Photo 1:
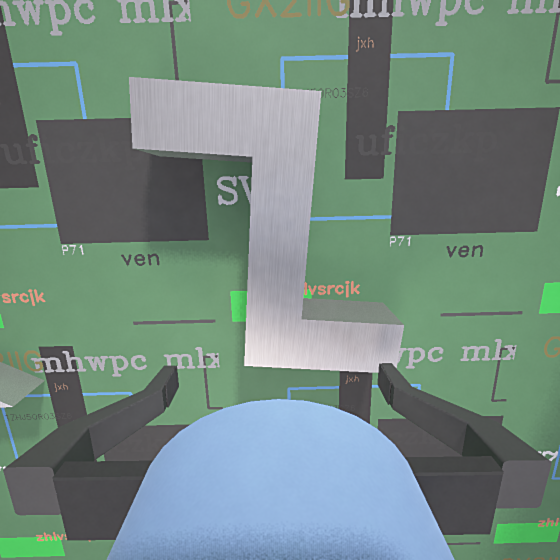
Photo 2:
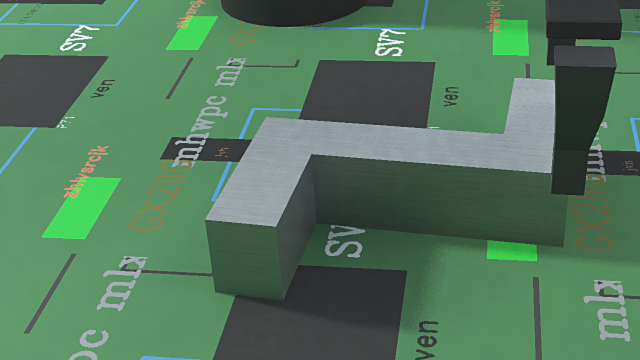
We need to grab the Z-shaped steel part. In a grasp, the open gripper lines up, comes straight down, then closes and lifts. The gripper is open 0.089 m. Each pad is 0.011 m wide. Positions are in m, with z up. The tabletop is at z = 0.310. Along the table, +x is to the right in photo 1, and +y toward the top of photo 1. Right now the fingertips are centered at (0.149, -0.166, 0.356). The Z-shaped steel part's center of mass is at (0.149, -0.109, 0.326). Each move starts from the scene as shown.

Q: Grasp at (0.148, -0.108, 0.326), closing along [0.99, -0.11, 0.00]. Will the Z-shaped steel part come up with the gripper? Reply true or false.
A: true

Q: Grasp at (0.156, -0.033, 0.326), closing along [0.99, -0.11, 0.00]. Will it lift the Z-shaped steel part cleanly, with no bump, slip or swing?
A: No

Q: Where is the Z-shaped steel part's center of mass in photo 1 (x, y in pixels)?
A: (278, 238)
